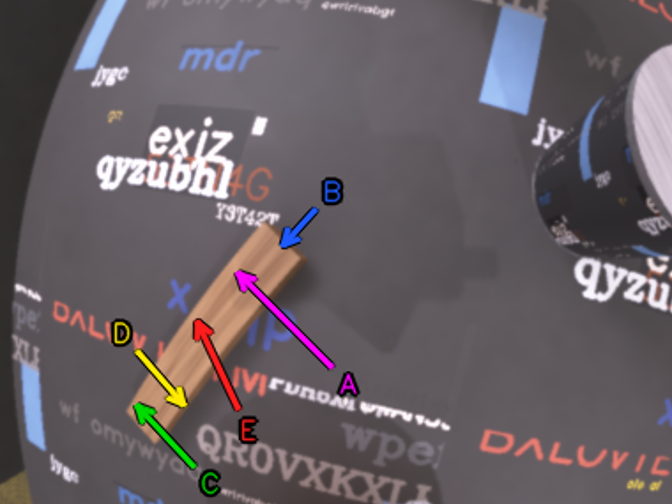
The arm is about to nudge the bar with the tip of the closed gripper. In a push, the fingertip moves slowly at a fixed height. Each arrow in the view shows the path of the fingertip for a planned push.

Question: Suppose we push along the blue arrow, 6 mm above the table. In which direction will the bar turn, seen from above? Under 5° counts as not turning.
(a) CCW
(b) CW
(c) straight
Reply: c
